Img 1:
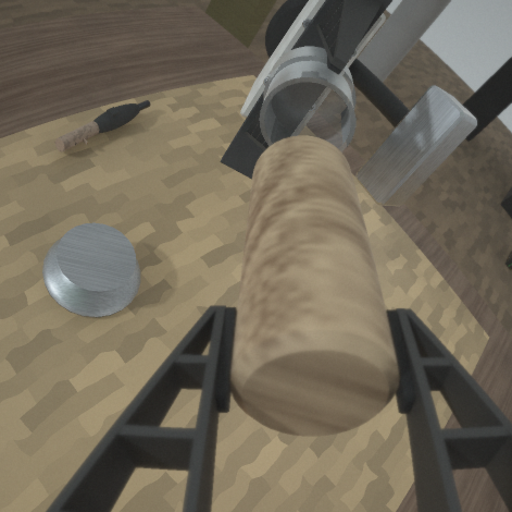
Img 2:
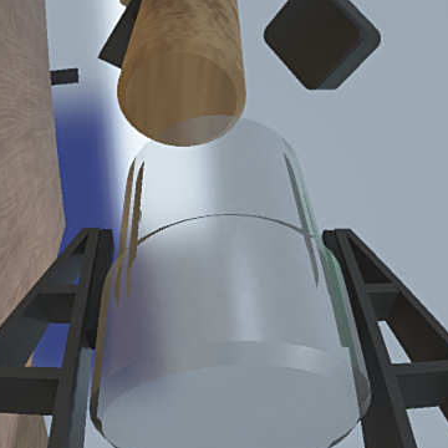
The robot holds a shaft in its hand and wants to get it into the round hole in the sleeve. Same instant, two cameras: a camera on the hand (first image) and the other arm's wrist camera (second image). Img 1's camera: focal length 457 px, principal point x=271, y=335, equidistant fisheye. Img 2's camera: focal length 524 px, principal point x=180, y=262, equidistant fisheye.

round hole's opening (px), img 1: x=307, y=122
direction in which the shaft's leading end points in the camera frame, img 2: [-0.05, 0.77, -0.64]
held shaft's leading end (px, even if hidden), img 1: x=302, y=177
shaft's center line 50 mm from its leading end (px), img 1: x=310, y=296

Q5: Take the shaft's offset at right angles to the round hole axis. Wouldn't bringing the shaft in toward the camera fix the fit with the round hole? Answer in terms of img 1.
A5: Yes

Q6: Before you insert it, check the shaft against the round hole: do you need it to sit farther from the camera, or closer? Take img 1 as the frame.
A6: Closer
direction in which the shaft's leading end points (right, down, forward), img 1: [0.02, -0.73, 0.68]
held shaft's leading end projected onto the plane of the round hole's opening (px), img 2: x=180, y=177
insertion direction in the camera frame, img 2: [0.00, 0.73, -0.68]
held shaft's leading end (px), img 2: x=180, y=101
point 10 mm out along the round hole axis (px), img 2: x=213, y=158

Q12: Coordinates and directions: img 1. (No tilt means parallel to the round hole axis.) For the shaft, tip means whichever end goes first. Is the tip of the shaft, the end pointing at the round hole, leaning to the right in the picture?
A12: No

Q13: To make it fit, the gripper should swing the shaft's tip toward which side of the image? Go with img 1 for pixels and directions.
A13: Right
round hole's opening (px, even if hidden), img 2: x=215, y=191
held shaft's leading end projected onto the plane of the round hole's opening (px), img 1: x=305, y=141
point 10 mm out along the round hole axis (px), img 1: x=306, y=133

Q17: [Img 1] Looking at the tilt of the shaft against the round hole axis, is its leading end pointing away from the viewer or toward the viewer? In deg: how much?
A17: away, 1 degree

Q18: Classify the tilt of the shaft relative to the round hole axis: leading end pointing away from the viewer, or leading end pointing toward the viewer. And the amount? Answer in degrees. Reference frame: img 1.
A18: away, 1 degree

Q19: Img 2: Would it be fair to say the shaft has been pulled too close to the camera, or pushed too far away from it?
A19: pulled

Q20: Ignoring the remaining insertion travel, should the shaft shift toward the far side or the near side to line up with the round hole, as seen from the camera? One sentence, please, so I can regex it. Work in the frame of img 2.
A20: It should shift toward the far side.

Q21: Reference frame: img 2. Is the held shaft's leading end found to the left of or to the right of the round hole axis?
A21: left

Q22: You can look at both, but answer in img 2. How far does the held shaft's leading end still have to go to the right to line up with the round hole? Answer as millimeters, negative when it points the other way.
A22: 5.9

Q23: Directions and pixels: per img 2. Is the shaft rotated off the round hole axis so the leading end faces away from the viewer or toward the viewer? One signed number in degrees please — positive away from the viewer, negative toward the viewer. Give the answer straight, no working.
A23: 3
